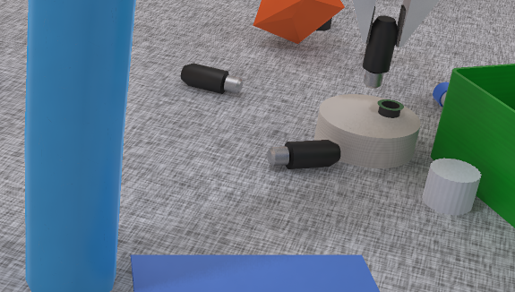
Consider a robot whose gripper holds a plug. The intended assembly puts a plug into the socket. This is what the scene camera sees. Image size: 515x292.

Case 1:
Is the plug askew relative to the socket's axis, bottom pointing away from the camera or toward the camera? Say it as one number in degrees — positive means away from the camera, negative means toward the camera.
0
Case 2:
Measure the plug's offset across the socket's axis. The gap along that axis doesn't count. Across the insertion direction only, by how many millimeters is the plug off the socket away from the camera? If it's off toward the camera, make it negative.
-6 mm
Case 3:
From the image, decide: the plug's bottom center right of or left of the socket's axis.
left
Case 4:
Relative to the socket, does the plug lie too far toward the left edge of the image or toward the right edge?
It lies too far toward the left edge.
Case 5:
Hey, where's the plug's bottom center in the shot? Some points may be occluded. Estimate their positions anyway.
x=371, y=85
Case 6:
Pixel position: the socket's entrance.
x=390, y=104
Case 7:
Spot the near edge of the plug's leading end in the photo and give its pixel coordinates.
x=371, y=88
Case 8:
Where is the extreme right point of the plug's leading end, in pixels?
x=378, y=86
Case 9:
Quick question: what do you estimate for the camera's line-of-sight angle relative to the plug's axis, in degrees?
68 degrees
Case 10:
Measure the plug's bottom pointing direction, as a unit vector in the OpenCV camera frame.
[-0.08, 0.85, 0.52]
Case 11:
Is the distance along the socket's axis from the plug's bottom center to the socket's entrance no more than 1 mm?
no
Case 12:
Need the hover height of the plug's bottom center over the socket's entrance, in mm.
15 mm
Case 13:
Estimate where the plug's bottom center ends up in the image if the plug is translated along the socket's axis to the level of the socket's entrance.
x=368, y=104
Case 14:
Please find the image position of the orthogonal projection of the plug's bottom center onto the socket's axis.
x=394, y=86
